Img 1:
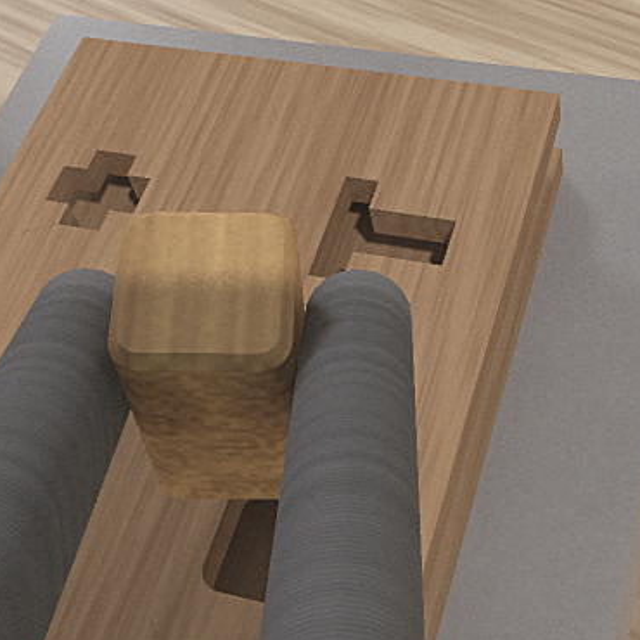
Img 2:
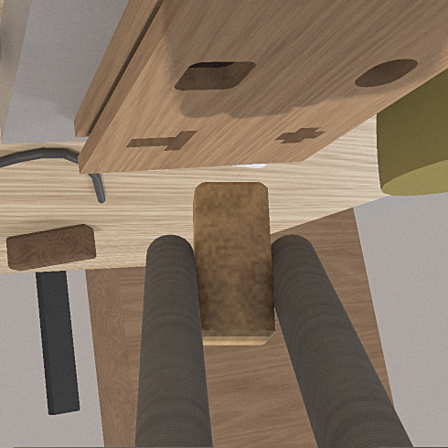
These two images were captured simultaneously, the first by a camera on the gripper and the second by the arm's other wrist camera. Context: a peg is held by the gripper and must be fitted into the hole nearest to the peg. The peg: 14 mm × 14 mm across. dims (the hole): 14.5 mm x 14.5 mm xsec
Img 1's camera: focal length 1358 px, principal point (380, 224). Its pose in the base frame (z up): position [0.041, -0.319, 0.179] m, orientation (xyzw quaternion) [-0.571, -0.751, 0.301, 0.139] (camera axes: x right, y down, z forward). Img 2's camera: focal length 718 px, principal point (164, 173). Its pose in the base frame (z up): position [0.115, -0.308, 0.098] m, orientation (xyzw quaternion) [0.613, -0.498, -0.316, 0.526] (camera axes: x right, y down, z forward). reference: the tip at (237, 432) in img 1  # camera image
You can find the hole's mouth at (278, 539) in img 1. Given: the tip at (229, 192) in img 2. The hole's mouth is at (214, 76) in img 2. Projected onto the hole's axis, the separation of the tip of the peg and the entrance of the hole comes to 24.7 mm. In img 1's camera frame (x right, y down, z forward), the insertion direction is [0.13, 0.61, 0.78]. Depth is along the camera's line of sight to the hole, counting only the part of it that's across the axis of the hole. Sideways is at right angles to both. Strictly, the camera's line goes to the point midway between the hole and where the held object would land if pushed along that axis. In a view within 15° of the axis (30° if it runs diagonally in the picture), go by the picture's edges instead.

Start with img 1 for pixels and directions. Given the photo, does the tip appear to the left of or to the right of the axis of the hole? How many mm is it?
right, 1 mm

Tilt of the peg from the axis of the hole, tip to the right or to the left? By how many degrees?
left, 4°

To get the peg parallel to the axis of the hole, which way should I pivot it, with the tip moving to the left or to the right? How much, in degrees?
right, 4°

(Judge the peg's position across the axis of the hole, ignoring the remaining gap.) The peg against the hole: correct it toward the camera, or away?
away

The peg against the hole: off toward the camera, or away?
toward the camera

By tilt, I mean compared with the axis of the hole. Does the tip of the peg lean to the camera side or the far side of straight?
It leans to the far side, by 9°.

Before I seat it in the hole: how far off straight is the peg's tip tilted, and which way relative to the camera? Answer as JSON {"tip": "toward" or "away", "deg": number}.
{"tip": "away", "deg": 9}

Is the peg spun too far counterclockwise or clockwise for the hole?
Counterclockwise

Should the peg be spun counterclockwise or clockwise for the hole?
Clockwise
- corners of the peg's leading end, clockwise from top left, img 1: (179, 374), (303, 374), (298, 493), (168, 492)
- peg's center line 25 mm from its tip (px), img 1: (208, 306)
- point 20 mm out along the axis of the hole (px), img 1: (239, 451)
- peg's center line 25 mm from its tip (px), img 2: (233, 320)
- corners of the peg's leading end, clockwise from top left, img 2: (199, 181), (263, 181), (256, 201), (197, 201)
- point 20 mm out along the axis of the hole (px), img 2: (229, 169)
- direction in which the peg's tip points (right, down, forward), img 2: [0.00, -0.94, 0.35]
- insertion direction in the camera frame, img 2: [-0.14, -0.96, 0.25]
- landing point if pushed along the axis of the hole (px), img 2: (210, 75)
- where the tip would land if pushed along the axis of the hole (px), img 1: (286, 543)
